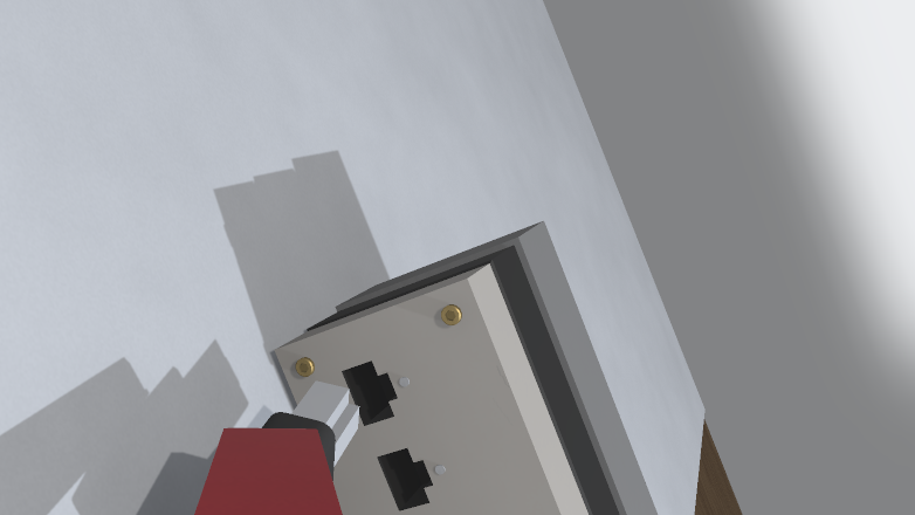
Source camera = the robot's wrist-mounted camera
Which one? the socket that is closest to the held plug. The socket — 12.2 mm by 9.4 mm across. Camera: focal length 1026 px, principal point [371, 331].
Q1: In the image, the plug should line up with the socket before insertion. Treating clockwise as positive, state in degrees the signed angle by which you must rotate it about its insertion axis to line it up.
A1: -32°
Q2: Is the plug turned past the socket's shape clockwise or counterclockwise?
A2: clockwise
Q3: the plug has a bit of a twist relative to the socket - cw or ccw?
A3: cw
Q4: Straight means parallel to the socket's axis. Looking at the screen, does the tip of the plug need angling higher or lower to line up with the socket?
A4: Lower
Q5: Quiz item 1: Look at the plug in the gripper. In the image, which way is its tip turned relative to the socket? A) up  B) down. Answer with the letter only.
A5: A
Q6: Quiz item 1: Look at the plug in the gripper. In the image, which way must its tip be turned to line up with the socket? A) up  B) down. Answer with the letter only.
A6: B
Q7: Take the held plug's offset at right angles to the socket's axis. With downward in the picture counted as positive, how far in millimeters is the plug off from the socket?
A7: -1.8 mm
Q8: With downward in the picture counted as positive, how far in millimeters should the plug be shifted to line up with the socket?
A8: +1.8 mm
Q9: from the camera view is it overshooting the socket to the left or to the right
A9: to the left
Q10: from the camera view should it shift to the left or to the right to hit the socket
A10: to the right
